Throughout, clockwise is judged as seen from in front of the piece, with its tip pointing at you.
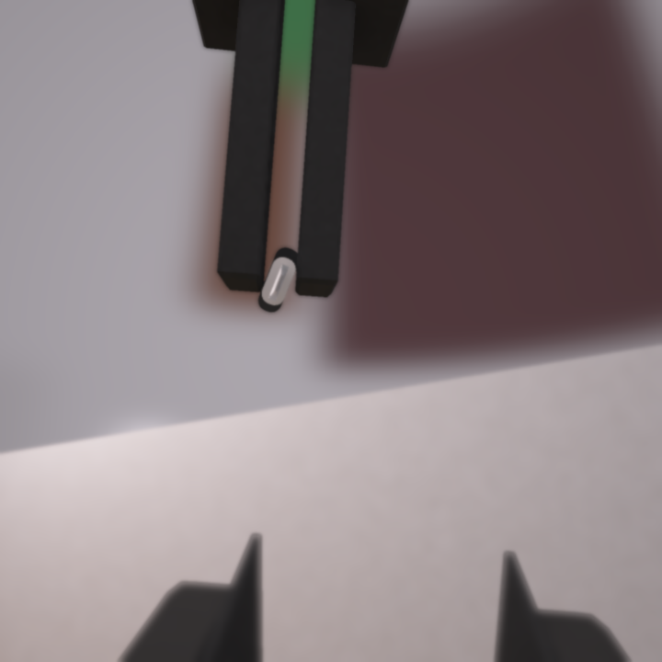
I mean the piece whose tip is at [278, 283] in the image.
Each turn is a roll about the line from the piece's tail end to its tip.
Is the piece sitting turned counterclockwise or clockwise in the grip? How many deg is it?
18° clockwise
